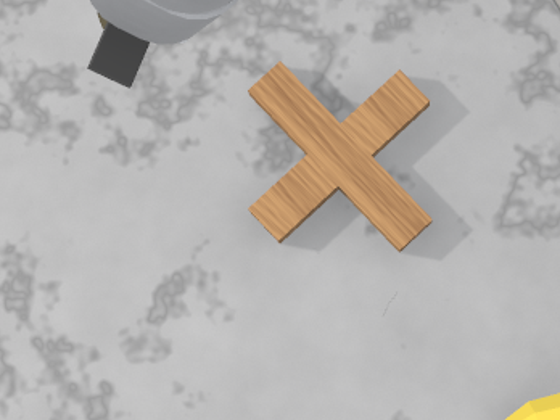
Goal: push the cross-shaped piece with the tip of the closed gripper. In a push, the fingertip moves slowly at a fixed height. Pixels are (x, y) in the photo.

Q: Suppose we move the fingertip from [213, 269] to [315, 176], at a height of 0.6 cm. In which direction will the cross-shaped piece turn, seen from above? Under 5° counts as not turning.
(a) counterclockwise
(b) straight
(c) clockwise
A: b
